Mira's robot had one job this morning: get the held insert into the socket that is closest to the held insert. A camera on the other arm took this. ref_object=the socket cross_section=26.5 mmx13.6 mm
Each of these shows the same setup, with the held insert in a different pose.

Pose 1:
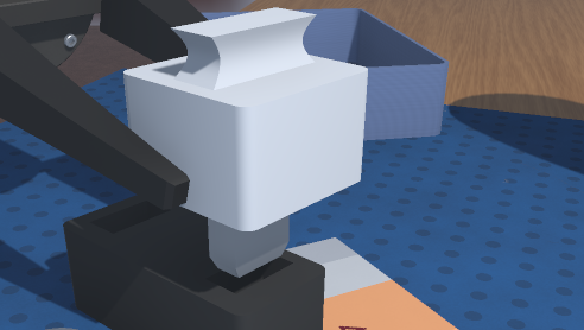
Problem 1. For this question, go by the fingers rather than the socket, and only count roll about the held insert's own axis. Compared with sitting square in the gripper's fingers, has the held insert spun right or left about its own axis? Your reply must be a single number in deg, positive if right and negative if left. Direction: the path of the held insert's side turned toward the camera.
0.0
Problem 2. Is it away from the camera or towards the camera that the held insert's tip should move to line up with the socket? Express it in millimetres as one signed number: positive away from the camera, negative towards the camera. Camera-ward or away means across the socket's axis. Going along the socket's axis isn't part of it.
0
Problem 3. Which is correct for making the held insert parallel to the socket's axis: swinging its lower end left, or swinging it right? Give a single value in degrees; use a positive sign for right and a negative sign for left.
0.0
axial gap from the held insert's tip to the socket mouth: 3 mm

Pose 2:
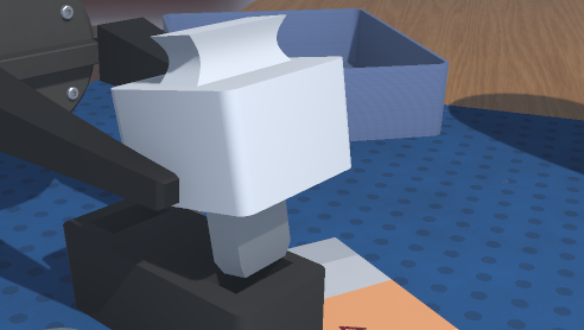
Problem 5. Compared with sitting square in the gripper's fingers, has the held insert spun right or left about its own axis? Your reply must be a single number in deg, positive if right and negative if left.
2.8
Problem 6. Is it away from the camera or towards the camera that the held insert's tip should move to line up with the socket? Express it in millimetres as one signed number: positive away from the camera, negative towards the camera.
-2
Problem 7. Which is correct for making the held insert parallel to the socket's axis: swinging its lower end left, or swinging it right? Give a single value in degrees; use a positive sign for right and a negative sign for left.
-6.9
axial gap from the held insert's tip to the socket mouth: 1 mm

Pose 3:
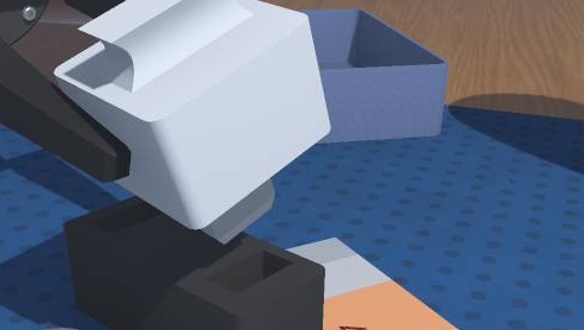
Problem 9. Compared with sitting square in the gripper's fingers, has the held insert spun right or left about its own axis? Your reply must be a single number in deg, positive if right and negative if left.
-6.8
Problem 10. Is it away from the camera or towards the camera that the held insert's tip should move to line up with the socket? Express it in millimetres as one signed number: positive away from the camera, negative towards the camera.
-3
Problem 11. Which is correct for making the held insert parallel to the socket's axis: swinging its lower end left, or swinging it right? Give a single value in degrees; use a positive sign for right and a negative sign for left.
-13.8
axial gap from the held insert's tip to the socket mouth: 16 mm

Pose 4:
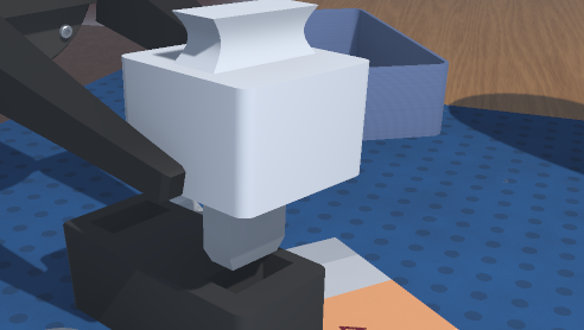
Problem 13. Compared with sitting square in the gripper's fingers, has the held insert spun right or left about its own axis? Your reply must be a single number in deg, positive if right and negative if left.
0.0
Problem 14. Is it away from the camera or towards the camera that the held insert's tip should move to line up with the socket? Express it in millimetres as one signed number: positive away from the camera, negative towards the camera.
2
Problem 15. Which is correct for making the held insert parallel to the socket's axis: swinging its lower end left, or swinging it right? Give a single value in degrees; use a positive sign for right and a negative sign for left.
1.7
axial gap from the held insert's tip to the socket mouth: 7 mm

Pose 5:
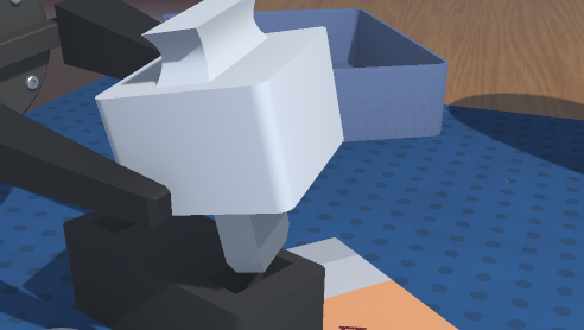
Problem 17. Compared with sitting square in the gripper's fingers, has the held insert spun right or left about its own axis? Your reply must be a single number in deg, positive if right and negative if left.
16.1
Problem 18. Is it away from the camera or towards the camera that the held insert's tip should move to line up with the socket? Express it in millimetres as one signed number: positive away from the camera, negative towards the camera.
5
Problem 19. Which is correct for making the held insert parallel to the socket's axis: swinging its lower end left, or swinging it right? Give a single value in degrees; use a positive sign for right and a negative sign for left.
-11.6
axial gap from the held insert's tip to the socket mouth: 8 mm

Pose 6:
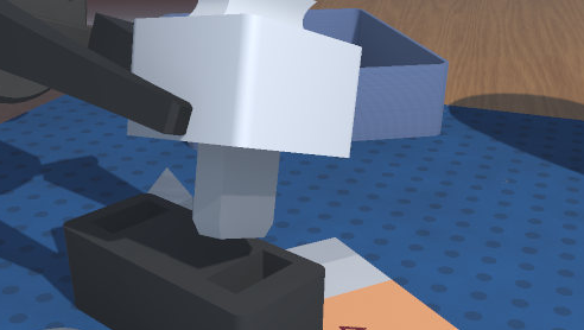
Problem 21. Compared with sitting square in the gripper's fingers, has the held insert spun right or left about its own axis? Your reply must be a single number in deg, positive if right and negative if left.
-5.3
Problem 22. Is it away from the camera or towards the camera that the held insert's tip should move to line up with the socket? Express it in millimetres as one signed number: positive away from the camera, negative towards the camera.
0
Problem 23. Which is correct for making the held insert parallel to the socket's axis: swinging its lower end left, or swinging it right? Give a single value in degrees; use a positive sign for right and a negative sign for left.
6.4
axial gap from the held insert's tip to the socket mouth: 13 mm

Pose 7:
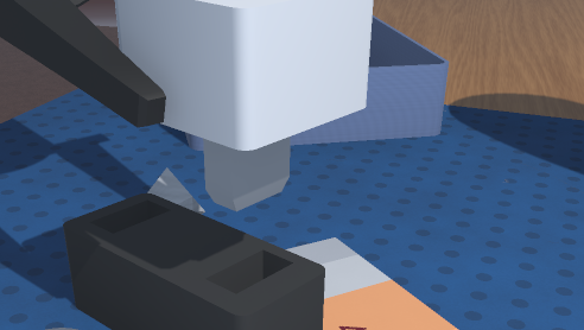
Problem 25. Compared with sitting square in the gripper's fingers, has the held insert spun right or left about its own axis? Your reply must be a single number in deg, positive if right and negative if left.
7.8
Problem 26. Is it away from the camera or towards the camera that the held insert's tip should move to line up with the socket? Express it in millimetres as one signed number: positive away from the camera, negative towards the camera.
1
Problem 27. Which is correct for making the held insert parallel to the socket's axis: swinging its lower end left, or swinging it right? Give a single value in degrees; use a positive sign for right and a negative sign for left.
0.1
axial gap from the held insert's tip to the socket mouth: 26 mm

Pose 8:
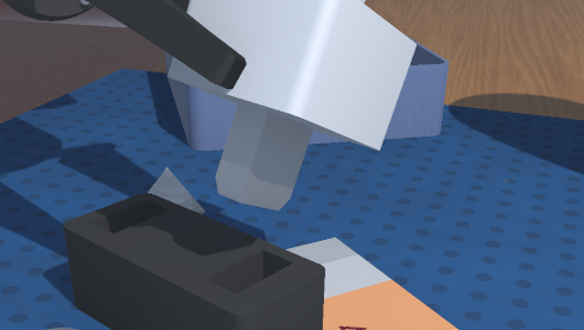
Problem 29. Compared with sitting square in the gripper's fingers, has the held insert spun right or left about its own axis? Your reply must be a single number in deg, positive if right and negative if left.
-3.1
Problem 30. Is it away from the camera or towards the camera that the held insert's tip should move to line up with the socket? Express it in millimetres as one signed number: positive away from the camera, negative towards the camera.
0
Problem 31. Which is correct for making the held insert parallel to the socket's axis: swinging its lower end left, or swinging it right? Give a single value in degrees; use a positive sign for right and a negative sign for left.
18.7
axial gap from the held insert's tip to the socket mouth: 24 mm
